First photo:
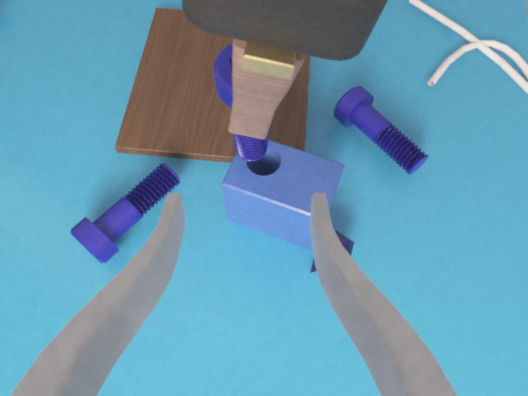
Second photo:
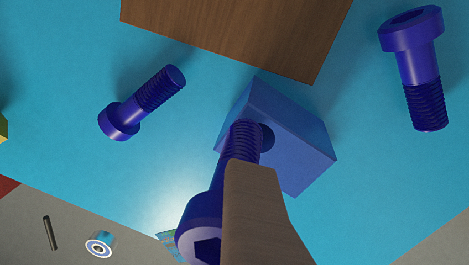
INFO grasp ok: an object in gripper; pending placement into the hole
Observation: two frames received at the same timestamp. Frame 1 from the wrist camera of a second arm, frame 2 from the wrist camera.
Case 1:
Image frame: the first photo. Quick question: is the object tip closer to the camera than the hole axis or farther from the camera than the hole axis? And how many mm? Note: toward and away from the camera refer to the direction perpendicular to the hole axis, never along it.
farther, 5 mm
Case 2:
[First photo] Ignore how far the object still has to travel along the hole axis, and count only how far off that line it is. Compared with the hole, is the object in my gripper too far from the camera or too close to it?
It's too far from the camera.
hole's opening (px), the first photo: (263,160)
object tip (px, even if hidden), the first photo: (251,147)
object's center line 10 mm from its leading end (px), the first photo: (250,139)
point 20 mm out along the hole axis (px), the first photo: (264,142)
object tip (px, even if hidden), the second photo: (245,132)
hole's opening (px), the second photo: (257,138)
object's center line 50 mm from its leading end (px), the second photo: (230,197)
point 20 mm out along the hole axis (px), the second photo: (254,157)
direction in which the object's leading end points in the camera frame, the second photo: [0.16, -0.54, 0.83]
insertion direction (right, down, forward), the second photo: [0.15, -0.48, 0.86]
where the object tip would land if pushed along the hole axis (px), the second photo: (246,128)
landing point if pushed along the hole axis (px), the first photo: (251,152)
